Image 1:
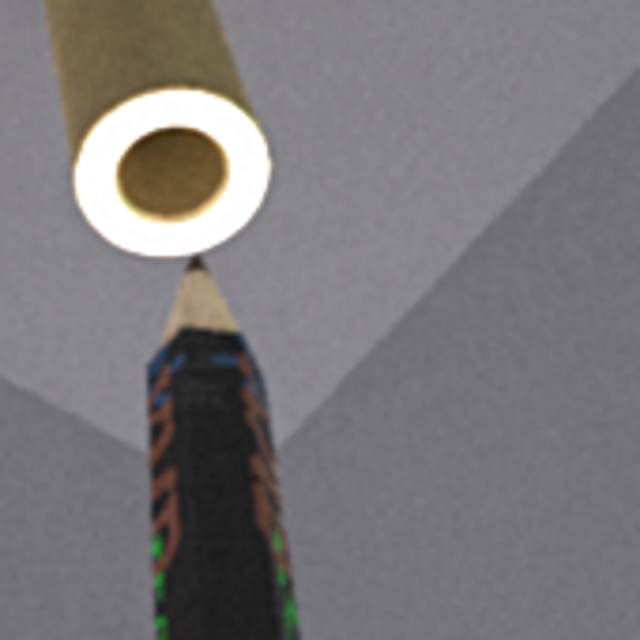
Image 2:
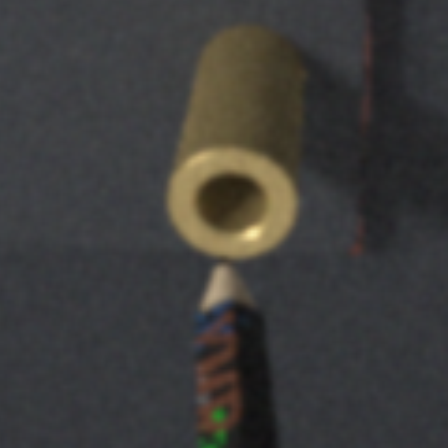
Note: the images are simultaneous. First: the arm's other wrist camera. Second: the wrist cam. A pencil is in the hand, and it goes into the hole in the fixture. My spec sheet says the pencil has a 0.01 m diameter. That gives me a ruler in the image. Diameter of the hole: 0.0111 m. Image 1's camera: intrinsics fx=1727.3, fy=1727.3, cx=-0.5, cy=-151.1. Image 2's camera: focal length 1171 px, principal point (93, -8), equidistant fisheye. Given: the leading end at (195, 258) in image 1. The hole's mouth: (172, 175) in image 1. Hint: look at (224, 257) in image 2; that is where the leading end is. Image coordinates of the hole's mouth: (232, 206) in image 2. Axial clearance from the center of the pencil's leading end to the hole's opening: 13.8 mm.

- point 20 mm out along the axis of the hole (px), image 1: (206, 301)
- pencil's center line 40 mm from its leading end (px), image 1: (223, 574)
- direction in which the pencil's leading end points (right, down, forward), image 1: [0.06, -0.34, 0.94]
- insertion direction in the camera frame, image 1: [-0.06, -0.39, 0.92]
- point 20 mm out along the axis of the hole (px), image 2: (220, 282)
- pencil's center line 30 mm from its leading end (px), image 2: (234, 392)
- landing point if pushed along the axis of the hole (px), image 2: (232, 206)
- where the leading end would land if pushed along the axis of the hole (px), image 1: (172, 175)

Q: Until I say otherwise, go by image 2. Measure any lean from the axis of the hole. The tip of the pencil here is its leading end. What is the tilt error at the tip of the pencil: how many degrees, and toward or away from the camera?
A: 2° away from the camera

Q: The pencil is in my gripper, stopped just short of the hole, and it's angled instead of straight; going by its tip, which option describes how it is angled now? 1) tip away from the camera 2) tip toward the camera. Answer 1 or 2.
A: 1

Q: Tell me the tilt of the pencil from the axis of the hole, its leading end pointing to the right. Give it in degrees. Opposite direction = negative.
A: -7

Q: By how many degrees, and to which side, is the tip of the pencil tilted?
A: 7° to the left
